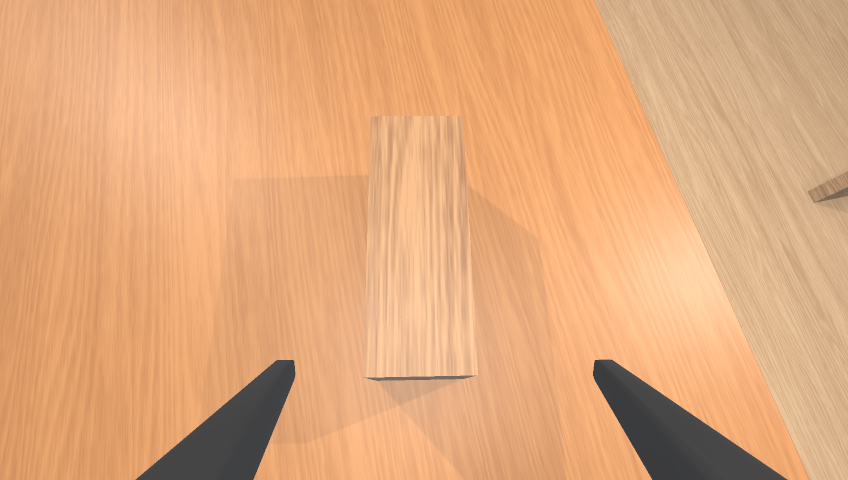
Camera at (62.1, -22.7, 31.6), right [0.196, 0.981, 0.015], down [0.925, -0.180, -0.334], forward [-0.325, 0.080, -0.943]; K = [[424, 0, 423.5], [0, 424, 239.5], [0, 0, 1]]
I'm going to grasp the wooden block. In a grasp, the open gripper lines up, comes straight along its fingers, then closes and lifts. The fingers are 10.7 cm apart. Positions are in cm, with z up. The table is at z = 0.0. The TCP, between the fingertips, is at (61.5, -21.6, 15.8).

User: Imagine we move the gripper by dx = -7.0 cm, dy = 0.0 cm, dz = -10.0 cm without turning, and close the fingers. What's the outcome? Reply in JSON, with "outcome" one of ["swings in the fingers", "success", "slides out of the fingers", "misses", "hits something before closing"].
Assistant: {"outcome": "success"}

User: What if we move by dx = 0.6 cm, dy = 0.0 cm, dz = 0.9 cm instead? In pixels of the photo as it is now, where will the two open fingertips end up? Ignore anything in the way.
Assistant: (289, 385) and (610, 384)

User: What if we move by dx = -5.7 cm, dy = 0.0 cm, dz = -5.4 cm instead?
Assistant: (312, 261) and (517, 261)

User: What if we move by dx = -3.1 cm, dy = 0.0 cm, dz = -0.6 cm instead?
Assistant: (291, 286) and (561, 287)

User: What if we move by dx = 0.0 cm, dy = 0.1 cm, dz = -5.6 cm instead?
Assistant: (327, 373) and (549, 373)

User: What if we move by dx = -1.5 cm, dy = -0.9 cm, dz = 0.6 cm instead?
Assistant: (260, 329) and (561, 329)

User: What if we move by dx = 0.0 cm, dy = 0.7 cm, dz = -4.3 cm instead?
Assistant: (336, 369) and (571, 369)

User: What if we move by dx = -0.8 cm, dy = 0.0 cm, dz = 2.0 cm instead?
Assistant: (275, 340) and (609, 340)

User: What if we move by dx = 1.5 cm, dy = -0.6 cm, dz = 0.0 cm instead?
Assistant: (282, 416) and (592, 415)
